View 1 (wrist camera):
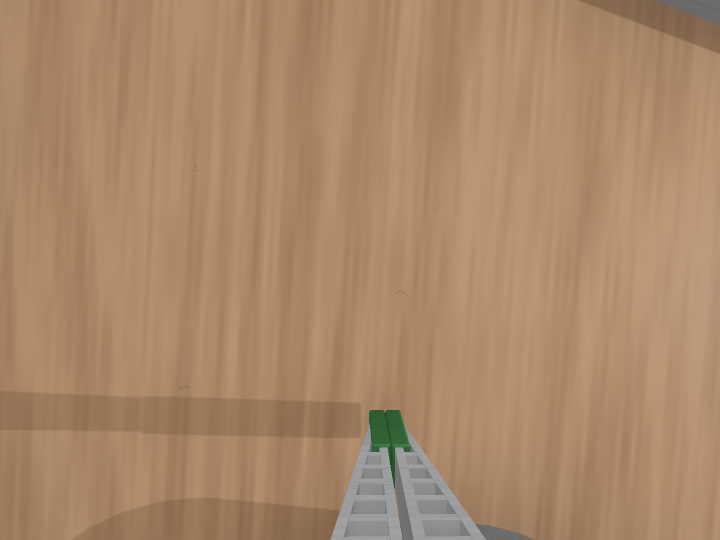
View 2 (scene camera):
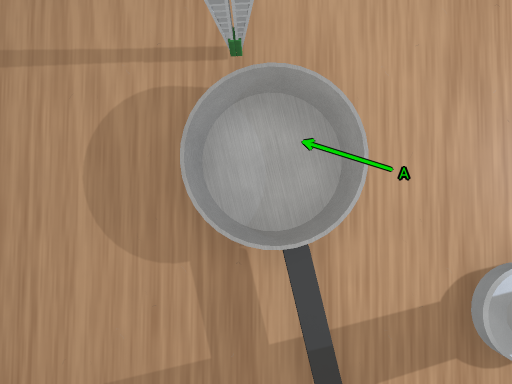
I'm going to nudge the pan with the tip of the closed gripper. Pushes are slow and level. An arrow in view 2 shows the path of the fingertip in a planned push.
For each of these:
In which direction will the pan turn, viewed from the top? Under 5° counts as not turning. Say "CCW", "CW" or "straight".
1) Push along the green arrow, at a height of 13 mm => CCW
